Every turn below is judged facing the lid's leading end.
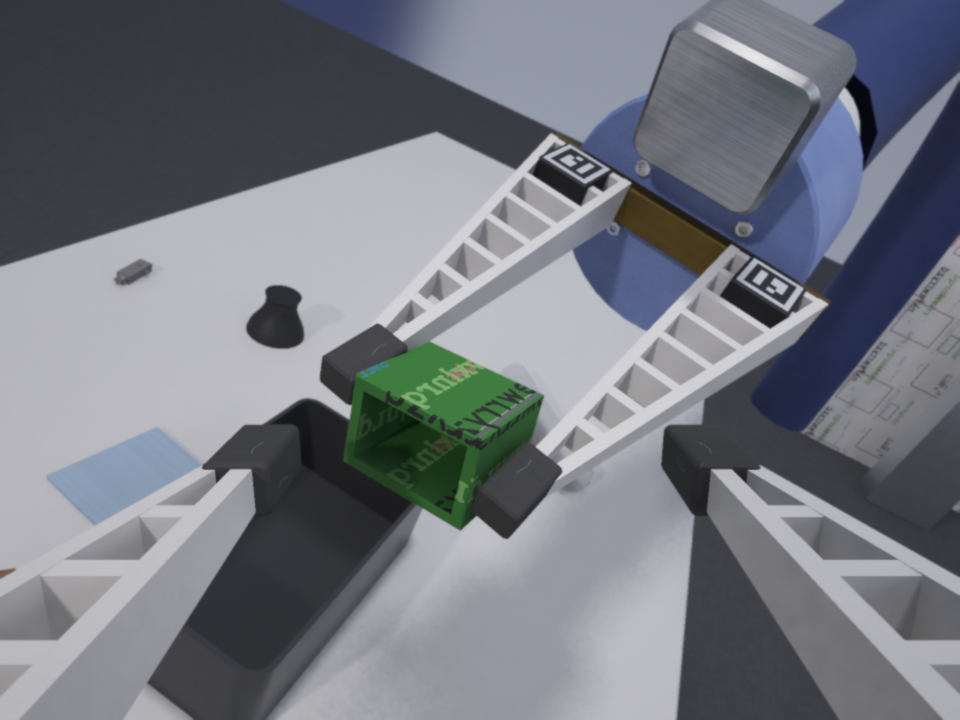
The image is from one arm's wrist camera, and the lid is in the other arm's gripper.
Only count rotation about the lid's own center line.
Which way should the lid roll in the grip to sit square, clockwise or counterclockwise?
Clockwise

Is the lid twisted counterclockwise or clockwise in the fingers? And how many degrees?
14° counterclockwise
